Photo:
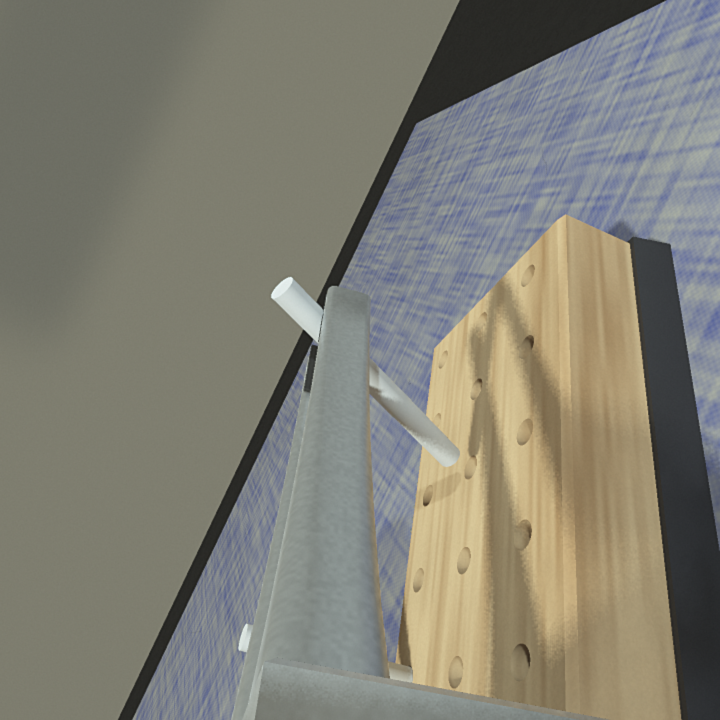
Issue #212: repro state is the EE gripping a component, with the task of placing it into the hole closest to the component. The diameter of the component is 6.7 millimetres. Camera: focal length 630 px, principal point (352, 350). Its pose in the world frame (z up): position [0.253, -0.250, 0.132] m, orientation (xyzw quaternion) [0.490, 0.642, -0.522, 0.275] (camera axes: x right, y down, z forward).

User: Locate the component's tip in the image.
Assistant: (450, 456)
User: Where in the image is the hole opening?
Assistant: (470, 467)
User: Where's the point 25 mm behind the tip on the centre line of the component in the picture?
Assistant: (399, 405)
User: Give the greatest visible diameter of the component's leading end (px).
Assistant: 23
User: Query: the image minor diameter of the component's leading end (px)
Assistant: 15
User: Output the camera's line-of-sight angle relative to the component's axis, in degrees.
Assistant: 49
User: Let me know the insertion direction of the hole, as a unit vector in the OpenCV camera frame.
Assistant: [0.92, 0.34, 0.21]
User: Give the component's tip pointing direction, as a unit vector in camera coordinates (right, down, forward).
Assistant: [0.62, 0.63, 0.47]
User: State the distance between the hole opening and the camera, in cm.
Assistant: 19.4 cm
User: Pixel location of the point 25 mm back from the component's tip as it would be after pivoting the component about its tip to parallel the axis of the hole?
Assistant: (370, 429)
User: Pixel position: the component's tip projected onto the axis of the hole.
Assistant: (443, 458)
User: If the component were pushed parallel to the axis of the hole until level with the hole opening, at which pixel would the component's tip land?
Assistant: (478, 466)
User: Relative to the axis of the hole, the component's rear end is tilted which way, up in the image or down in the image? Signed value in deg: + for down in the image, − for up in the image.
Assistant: -20
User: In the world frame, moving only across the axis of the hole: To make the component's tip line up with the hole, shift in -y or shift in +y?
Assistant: -y
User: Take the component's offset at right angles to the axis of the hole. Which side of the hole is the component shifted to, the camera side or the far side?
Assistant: The camera side, 4.5 mm.
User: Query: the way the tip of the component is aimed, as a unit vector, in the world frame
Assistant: [0.27, -0.24, -0.93]
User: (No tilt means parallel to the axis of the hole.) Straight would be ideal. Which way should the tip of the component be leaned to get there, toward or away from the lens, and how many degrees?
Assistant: Toward the lens, 21°
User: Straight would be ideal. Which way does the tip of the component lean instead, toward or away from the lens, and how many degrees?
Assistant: Away from the lens, 21°
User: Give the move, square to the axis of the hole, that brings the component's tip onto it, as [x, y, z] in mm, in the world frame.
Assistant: [0.8, -4.5, -0.5]
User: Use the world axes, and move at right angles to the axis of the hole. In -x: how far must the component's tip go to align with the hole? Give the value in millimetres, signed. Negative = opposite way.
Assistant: -0.8
